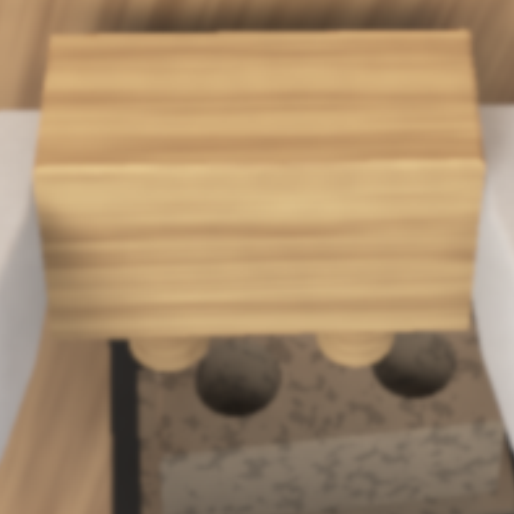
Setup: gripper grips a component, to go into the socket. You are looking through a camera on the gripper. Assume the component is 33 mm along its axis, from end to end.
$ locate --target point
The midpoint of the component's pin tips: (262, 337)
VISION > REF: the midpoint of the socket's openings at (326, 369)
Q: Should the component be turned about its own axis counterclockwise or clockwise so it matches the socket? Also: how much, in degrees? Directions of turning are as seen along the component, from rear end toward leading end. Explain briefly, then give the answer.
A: Across its leading end, its midline runs from (131, 340) to (393, 334)
Matched to the socket, that would run from (131, 350) to (392, 324)
So it's rolled about 5° clockwise
Answer: 5° counterclockwise

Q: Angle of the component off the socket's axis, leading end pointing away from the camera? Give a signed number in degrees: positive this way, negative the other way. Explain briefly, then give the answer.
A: If it were straight, the component would be seen about 34° from end-on
It's seen about 35° from end-on
Its rear end leans 35 - 34 = 1° away from the camera, so its leading end points towards the camera
Answer: -1

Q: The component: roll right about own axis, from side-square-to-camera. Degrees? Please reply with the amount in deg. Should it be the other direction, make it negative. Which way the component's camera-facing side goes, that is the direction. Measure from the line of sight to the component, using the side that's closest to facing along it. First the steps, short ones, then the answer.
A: Across its leading end, its midline runs from (131, 340) to (393, 334)
Square to the camera, that would run from (131, 341) to (393, 333)
So it's rolled about 1° left
Answer: -1

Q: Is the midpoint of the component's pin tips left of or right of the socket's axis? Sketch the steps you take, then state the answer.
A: Leading end at (262, 337), socket at (326, 369)
Gap along the axis ≈ 9.0 mm
Pushed straight in, it lands at (262, 393)
Its miss has a component of 62.8 px left
Scale that way ≈ 10.46 px/mm
Offset = 62.8 / 10.46 = 6.0 mm
Answer: left

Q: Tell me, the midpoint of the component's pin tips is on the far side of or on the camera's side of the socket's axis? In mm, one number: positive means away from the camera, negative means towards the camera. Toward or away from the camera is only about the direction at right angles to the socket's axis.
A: -2.6
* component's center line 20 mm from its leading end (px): (262, 196)
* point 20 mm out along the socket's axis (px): (330, 239)
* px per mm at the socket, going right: 10.4
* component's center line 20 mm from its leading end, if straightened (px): (262, 198)
